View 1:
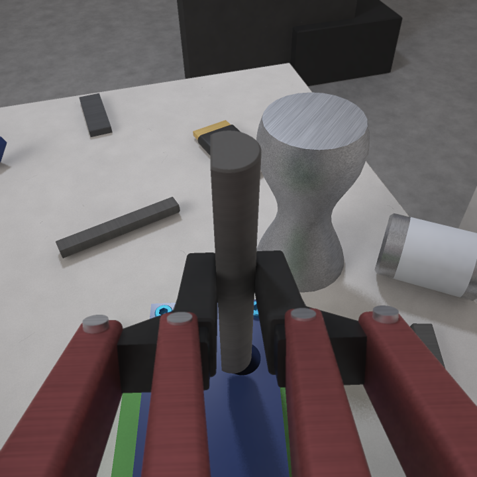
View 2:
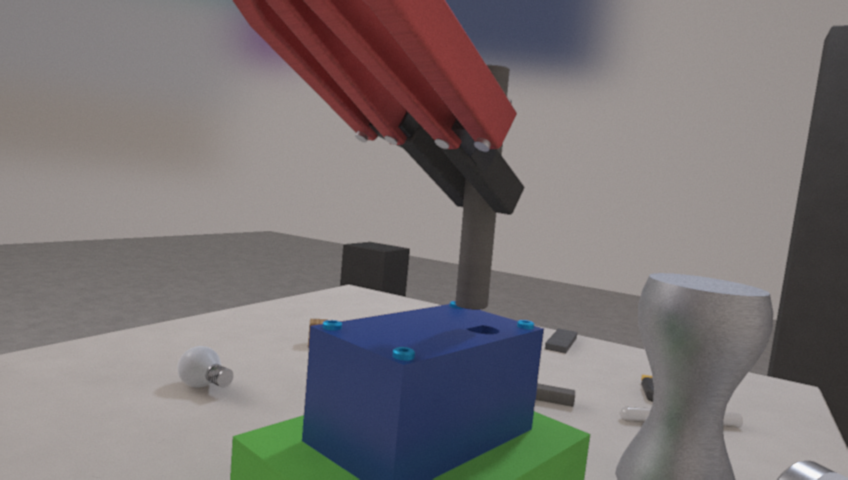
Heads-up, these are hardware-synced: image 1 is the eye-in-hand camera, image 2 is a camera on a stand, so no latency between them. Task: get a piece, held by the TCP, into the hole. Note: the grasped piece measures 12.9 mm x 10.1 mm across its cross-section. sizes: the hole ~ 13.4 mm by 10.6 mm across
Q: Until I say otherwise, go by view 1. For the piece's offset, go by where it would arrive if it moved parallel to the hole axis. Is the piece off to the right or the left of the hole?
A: It's off to the left.

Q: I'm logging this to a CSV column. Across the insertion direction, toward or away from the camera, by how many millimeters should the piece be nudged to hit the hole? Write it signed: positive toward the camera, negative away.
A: -4

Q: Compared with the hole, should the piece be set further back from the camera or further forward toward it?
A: Further back

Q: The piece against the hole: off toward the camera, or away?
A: toward the camera

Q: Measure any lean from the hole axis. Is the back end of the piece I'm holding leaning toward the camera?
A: Yes.

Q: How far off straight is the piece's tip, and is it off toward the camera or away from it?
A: 3°, away from the camera
